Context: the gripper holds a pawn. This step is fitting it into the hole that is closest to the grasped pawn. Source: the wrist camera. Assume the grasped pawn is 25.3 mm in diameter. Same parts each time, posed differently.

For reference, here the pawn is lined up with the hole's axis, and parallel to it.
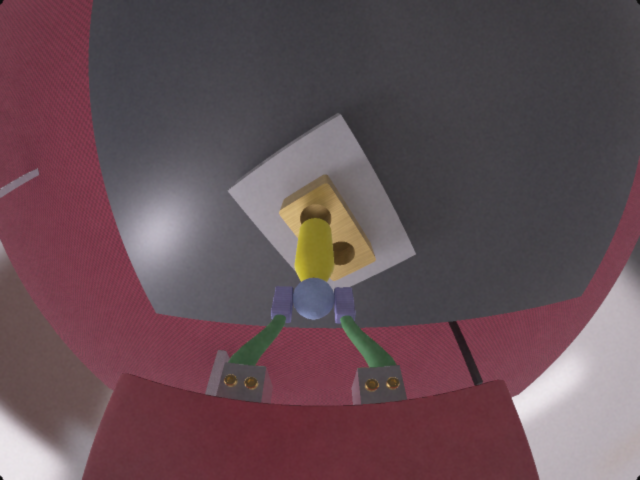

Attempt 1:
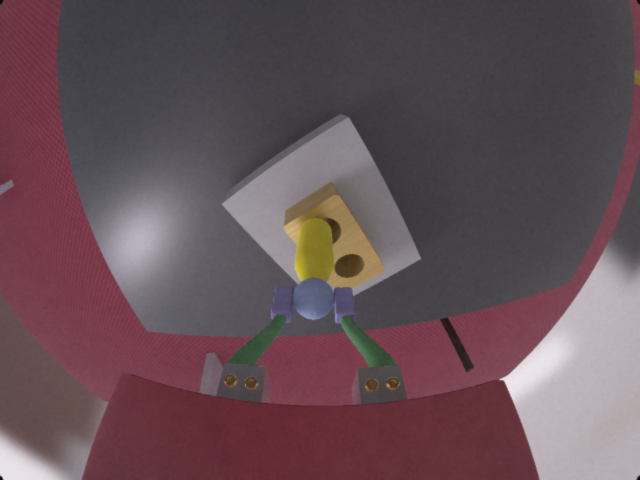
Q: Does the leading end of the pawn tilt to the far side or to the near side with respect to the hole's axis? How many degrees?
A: Far side, 3 deg

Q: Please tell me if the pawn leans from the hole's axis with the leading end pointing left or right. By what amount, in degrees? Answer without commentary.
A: Right, 5 deg

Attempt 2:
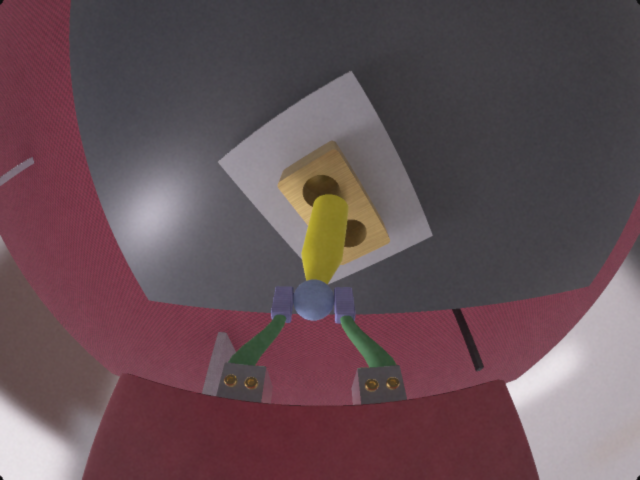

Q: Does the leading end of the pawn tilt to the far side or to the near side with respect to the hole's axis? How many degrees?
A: Near side, 16 deg

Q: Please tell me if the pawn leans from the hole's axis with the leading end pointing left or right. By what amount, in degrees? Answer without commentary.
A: Right, 10 deg

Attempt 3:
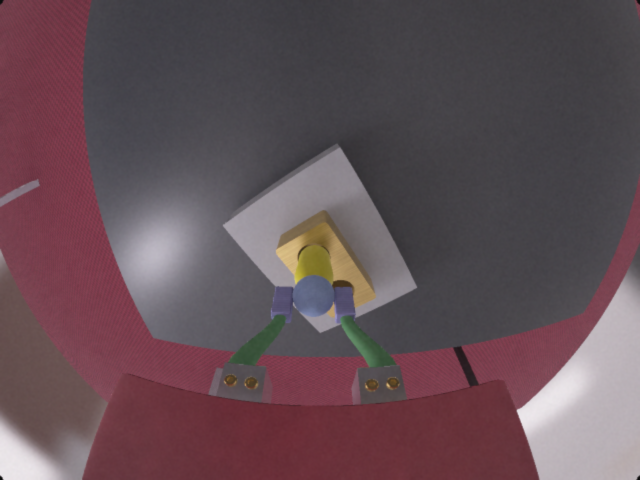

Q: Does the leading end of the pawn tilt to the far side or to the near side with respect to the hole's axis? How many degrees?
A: Far side, 17 deg

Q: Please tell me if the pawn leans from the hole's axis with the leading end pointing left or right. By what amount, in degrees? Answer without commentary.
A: 0 deg

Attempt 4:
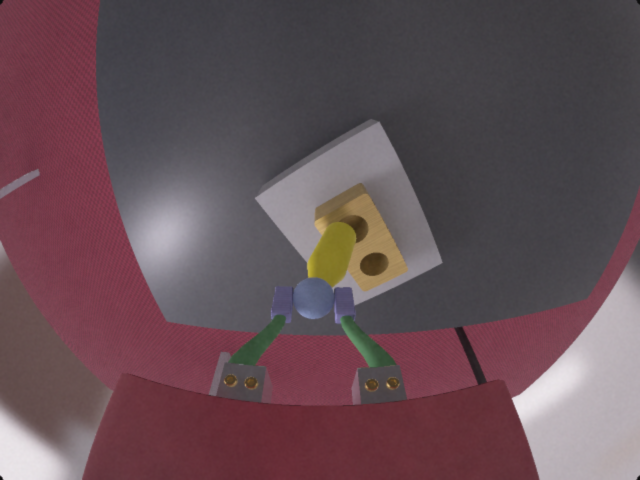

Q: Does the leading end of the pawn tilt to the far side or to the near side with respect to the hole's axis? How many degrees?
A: Far side, 5 deg

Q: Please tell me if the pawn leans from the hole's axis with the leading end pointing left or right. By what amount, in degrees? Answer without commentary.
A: Right, 15 deg
